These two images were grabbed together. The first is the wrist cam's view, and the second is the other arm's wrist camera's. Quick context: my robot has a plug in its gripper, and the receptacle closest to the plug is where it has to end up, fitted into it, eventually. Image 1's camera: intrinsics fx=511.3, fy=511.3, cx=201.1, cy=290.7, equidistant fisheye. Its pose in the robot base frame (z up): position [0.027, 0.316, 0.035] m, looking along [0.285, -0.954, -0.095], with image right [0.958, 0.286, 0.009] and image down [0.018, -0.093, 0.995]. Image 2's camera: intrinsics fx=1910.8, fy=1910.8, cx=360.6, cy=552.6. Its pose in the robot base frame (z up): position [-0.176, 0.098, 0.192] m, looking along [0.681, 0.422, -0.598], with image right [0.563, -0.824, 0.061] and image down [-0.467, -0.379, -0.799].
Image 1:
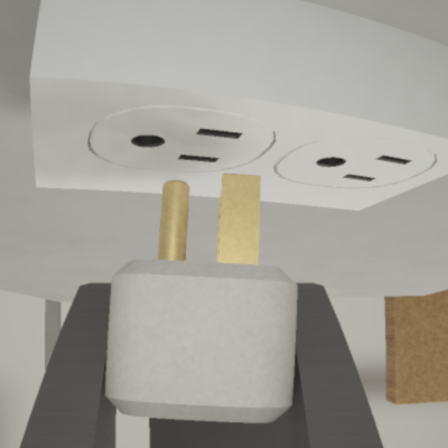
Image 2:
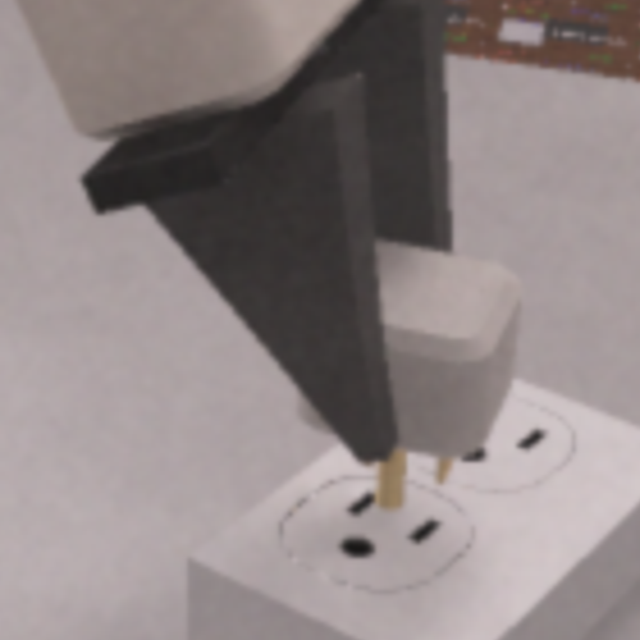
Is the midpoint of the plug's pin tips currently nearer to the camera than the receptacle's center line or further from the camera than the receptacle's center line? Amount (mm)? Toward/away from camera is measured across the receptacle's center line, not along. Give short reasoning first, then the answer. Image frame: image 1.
Image 1: tip at (209, 184), receptacle at (180, 144)
Image 2: tip at (399, 483), receptacle at (376, 530)
Let g be the gap along the axis, d the offset away from image 1's camera, and s the offset to the right in image 1
s ≈ 5.1 mm
In image 1 it looks 7.2 mm out along the axis: 0.93 g + 0.37 d - 0.01 s = 7.2
In image 2 it looks 3.2 mm across the axis (right is positive): 0.97 d + 0.26 s = 3.2
Solving: g = 7.0 mm, d = 1.9 mm
So: further, 1.9 mm

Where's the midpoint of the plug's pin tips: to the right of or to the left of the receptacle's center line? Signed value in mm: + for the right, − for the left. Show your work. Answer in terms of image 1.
Tip at (209, 184), receptacle at (180, 144)
Gap along the axis ≈ 7.1 mm
Pushed straight in, it lands at (209, 147)
Its miss has a component of 28.6 px to the right
Scale that way ≈ 5.61 px/mm
Offset = 28.6 / 5.61 = 5.1 mm
So: +5.1

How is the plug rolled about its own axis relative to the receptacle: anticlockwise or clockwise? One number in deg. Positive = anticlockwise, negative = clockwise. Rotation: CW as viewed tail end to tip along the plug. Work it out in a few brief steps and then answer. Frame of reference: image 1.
Across its tip, its midline runs from (163, 182) to (255, 187)
Matched to the receptacle, that would run from (164, 178) to (252, 191)
So it's rolled about 17° anticlockwise
So: +17

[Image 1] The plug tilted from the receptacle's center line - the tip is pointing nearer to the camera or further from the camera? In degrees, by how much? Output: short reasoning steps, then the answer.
If it were straight, the plug would be seen about 73° from end-on
It's seen about 72° from end-on
Its tail end leans 73 - 72 = 1° nearer to the camera, so its tip points further from the camera
So: further, 1°

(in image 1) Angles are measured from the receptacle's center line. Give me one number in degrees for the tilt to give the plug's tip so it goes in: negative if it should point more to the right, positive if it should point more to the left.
+4°

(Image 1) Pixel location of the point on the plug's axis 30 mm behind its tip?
(200, 356)

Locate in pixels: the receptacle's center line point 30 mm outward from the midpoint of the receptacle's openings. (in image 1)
(181, 314)

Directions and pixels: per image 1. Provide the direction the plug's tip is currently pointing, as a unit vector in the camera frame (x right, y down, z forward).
[0.05, -0.99, 0.10]

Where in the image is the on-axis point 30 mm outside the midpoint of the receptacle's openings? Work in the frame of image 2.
(389, 379)

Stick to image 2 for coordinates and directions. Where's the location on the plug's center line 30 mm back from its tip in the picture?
(408, 334)

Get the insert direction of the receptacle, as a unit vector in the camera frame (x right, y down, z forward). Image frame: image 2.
[-0.06, 0.80, 0.60]

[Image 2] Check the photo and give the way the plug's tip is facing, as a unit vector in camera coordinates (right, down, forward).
[-0.03, 0.77, 0.64]

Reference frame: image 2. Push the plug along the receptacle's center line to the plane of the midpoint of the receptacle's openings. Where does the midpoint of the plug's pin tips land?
(396, 517)
